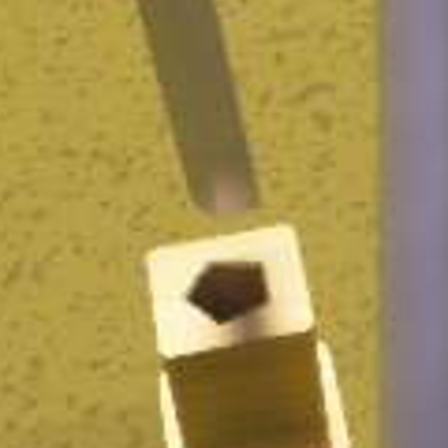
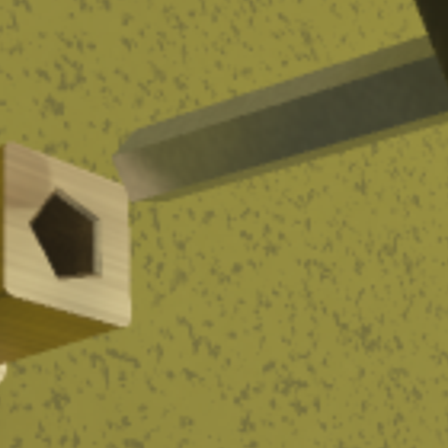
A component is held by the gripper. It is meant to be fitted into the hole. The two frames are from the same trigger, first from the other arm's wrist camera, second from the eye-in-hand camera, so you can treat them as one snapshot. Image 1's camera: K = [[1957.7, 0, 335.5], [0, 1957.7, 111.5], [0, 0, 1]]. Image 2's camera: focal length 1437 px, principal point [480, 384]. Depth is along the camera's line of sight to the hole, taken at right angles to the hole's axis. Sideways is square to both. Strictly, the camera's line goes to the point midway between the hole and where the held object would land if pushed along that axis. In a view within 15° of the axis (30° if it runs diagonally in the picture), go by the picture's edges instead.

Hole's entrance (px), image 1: [228, 288]
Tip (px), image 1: [229, 196]
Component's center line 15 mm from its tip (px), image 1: [206, 107]
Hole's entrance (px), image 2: [69, 236]
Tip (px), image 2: [141, 169]
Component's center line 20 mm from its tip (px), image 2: [282, 127]
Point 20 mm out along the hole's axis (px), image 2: [210, 186]
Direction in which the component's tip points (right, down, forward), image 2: [-0.82, 0.13, 0.55]
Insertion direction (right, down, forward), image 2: [-0.84, 0.20, 0.49]
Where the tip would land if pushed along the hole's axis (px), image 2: [83, 192]
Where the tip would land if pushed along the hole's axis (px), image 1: [239, 249]
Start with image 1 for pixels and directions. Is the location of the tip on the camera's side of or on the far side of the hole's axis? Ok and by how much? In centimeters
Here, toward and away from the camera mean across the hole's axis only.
0.58 cm to the far side
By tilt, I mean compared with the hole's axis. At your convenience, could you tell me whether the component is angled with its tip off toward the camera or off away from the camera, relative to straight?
Away
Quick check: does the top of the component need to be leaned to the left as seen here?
No.
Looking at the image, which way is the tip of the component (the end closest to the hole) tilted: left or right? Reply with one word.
right
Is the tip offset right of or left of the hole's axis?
Right
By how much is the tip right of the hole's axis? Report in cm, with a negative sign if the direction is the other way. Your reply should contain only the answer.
0.21
